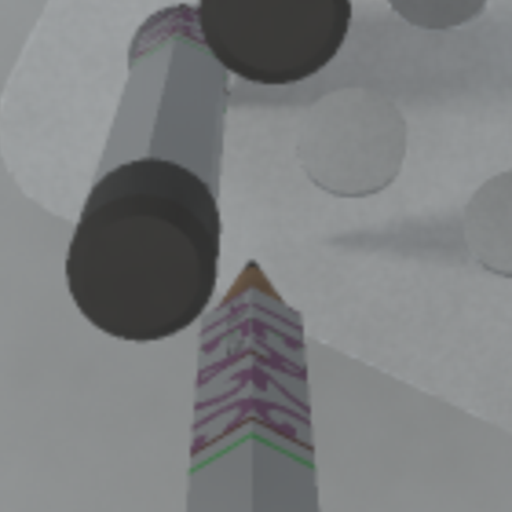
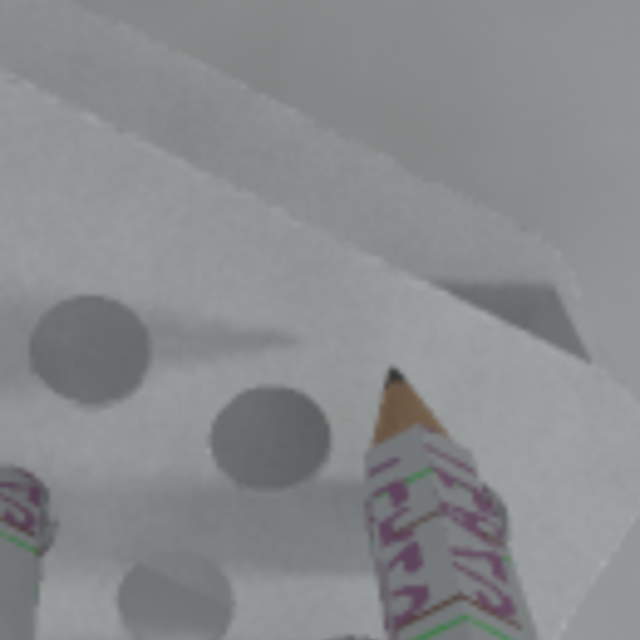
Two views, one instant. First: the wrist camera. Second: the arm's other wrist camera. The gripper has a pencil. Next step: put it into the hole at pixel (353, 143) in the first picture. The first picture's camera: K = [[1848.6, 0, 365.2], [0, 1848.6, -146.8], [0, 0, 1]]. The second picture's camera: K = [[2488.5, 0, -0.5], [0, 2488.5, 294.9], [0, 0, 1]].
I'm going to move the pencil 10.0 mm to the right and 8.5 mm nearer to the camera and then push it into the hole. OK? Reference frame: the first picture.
Yes. It's already straight, so go ahead.
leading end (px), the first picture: (251, 265)
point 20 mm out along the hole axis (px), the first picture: (365, 204)
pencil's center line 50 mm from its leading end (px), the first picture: (253, 496)
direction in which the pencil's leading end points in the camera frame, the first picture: [-0.06, -0.07, 1.00]
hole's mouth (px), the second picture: (270, 442)
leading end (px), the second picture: (393, 371)
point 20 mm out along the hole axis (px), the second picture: (282, 538)
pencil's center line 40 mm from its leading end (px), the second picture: (444, 597)
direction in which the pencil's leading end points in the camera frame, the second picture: [0.06, -0.35, 0.94]
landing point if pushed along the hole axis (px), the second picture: (385, 342)
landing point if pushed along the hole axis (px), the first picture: (252, 241)
